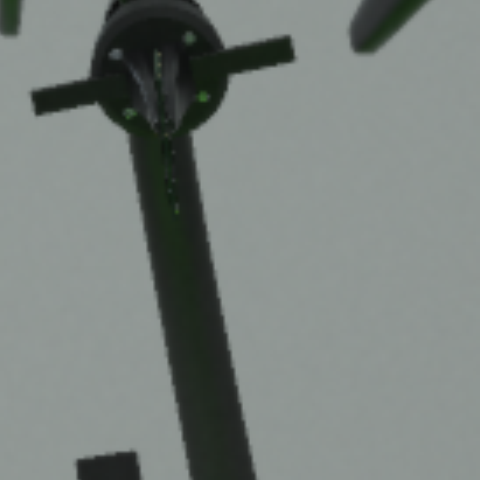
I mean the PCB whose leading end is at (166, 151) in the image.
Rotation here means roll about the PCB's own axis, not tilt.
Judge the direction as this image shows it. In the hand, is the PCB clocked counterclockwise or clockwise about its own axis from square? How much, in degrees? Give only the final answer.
6° clockwise
